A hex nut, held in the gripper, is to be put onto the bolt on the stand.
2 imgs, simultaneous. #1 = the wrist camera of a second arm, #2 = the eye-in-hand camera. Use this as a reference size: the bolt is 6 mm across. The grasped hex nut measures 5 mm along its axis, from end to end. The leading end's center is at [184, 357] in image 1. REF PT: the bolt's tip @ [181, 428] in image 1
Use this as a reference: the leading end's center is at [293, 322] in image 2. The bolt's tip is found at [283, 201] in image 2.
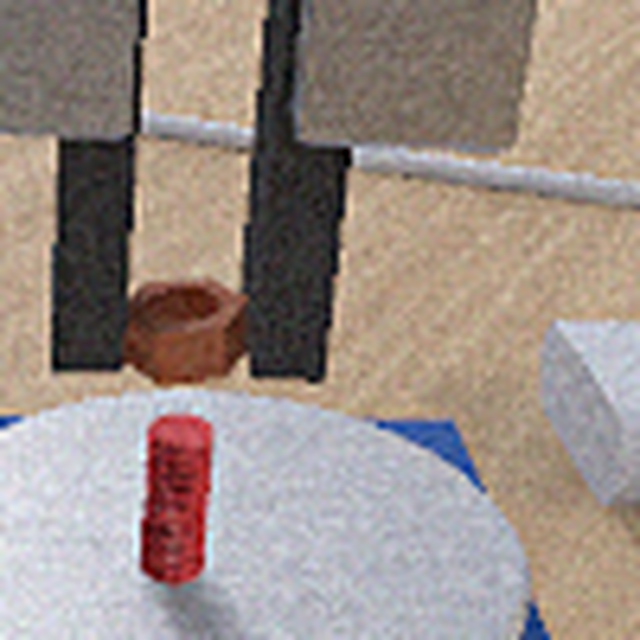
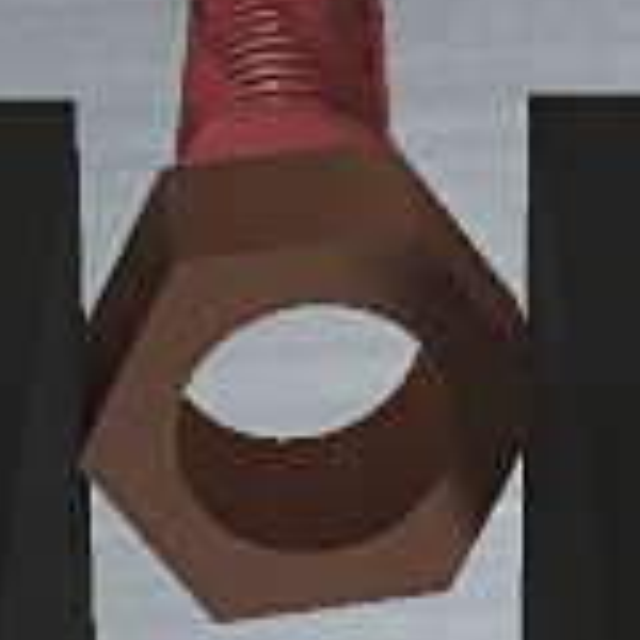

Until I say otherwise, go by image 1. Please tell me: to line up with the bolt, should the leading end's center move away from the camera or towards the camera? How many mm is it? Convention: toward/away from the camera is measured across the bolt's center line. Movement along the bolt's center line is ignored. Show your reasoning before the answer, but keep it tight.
Image 1: leading end at [184, 357], bolt at [181, 428]
Image 2: leading end at [293, 322], bolt at [283, 201]
Let g be the gap along the axis, d the offset away from image 1's camera, and s the offset to the right in image 1
s ≈ -0.2 mm
In image 1 it looks 6.0 mm out along the axis: 0.87 g + 0.49 d = 6.0
In image 2 it looks 2.9 mm out along the axis: 0.47 g + 0.88 d - 0.06 s = 2.9
Solving: g = 7.2 mm, d = -0.6 mm
Answer: 0.6 mm away
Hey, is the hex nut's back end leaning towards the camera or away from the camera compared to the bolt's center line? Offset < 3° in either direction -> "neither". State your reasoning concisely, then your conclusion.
If it were straight, the hex nut would be seen about 62° from end-on
It's seen about 61° from end-on
Its back end leans 62 - 61 = 1° towards the camera, so its leading end points away from the camera
Answer: neither
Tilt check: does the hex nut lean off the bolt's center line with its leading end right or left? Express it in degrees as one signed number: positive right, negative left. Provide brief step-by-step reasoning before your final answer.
Leading end at [184, 357]
10 mm back along its center line: [180, 252]
If it were straight, that would be at [193, 251]
The difference has a component of 12.2 px left
At about 12.07 px/mm, that's 12.2 / 12.07 = 1.0 mm
Its back end leans asin(1.0 / 10) = 6° that way, so its leading end points right
Answer: +6
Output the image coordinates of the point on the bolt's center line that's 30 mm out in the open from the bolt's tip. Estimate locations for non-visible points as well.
[207, 105]
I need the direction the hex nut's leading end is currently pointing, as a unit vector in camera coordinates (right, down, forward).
[0.07, 0.87, 0.49]
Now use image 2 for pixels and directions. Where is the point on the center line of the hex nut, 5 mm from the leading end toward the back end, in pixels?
[314, 429]
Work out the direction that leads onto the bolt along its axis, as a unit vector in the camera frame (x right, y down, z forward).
[-0.01, -0.34, 0.94]
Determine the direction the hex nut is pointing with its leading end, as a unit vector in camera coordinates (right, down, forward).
[-0.11, -0.32, 0.94]
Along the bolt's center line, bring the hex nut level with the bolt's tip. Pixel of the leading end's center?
[293, 184]
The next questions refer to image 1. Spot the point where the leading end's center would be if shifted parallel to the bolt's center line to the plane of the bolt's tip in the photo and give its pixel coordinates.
[179, 431]
